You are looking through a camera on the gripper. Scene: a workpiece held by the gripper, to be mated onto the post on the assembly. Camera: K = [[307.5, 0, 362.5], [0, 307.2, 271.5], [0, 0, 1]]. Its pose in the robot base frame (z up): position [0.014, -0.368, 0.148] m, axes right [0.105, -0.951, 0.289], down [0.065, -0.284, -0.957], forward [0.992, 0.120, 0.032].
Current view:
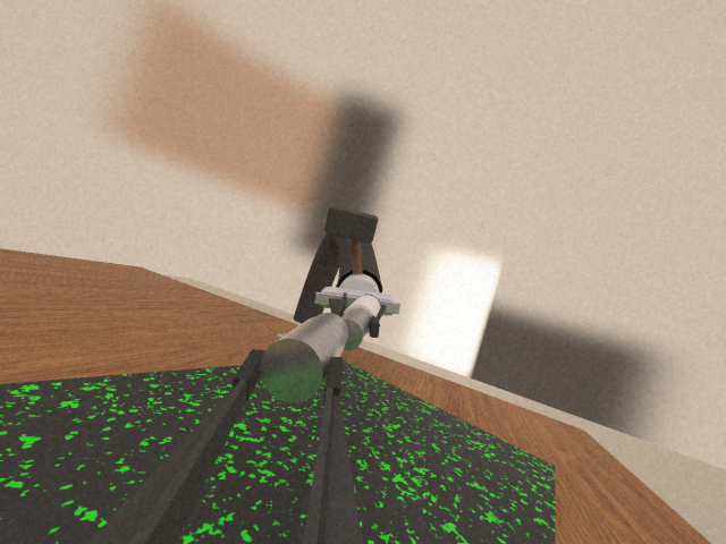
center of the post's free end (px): (346, 335)
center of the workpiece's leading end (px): (328, 332)
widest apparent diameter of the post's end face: 32 px
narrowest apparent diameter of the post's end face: 31 px
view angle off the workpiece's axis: 20 degrees
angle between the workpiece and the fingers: 15 degrees
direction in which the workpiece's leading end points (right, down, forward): [0.14, -0.06, 0.99]
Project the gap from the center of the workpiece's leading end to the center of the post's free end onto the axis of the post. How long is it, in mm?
Hard to tell at this size: roughly 0 to 11 mm. A closer look would settle it.
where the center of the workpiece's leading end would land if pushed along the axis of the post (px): (329, 331)
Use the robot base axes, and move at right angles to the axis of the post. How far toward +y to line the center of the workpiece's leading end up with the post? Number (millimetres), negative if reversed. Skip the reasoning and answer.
-13.8
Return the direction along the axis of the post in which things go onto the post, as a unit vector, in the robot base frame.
[0.99, 0.00, 0.12]
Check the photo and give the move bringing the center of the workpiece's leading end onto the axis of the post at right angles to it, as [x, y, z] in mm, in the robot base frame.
[-0.2, -13.8, 1.6]
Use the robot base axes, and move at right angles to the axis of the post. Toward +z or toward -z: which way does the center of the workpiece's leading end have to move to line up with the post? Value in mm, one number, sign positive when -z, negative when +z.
-1.6
